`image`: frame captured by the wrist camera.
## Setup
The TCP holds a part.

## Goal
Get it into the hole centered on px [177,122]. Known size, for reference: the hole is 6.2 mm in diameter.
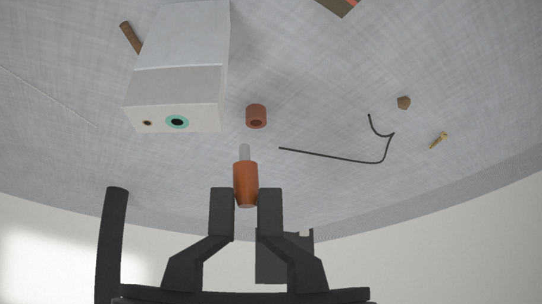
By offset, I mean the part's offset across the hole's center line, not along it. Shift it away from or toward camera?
Toward

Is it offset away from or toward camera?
Away

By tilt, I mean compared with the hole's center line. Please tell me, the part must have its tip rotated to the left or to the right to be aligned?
To the right.

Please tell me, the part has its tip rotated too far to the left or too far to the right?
Too far to the left.

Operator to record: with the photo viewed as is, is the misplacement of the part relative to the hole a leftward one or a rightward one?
Rightward

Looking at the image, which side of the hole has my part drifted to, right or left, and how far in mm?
Right, 34 mm

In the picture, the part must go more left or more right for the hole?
More left
